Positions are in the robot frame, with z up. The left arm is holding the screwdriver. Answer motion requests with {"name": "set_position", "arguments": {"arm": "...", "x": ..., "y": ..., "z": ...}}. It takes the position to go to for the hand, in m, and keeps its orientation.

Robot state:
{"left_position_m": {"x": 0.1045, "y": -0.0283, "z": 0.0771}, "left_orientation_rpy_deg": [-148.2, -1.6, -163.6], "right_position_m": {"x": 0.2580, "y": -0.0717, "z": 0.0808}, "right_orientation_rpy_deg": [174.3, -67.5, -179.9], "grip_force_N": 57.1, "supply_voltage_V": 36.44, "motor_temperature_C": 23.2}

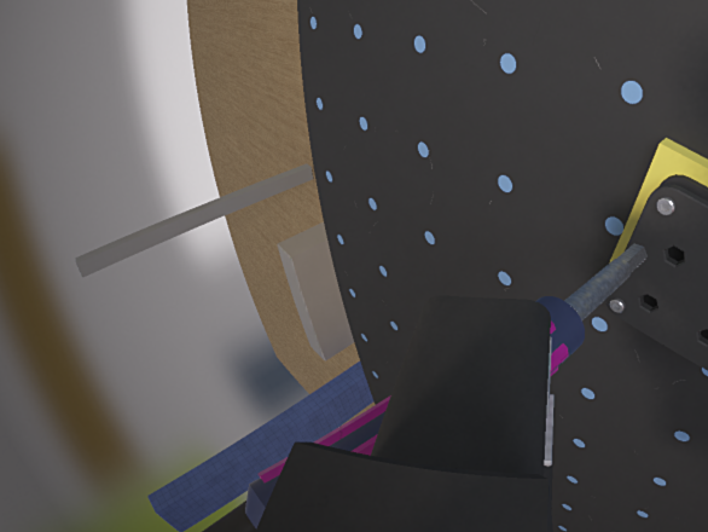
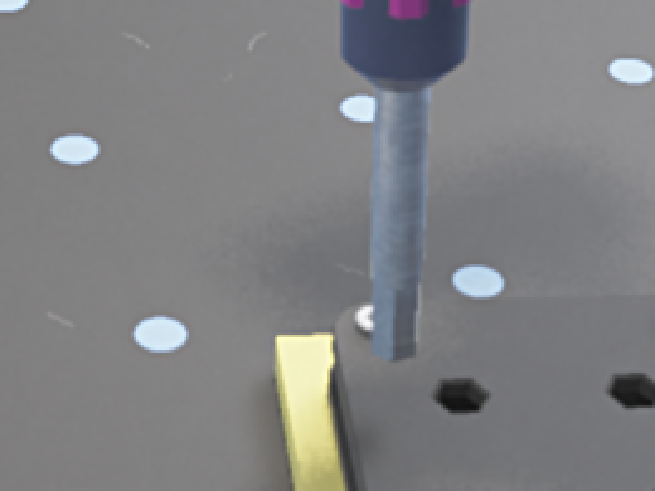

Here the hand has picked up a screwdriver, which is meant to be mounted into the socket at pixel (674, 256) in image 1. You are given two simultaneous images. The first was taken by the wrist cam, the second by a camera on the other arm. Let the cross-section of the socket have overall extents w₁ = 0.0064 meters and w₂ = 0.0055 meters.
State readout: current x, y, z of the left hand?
{"x": 0.1045, "y": -0.0283, "z": 0.0771}
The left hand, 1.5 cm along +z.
{"name": "set_position", "arguments": {"arm": "left", "x": 0.1045, "y": -0.0283, "z": 0.0921}}
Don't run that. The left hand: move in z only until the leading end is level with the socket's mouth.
{"name": "set_position", "arguments": {"arm": "left", "x": 0.1045, "y": -0.0283, "z": 0.0702}}
